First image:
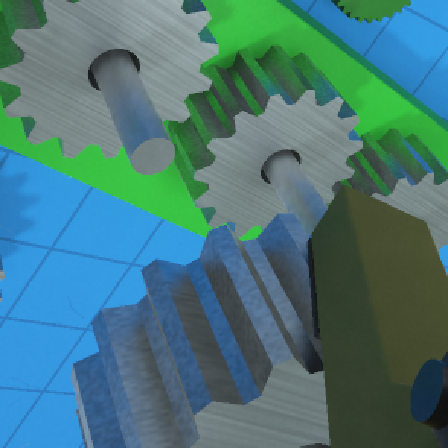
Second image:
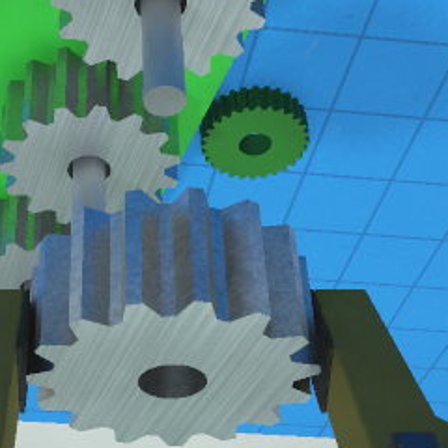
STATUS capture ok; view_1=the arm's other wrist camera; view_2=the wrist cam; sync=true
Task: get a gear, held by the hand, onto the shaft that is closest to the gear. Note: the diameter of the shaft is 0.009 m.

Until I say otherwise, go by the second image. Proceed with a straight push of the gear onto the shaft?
Yes. It's lined up and straight, so guide it straight on.
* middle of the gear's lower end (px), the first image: (234,338)
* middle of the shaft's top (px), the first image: (153,156)
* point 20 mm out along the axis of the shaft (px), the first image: (185,227)
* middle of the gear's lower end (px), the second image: (168,274)
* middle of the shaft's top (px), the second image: (164,101)
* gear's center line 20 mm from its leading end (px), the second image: (172,370)
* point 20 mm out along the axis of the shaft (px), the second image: (168,174)
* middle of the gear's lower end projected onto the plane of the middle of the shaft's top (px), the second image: (161,102)
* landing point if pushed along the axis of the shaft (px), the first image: (153,159)
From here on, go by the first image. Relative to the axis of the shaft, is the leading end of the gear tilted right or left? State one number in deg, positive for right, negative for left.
0
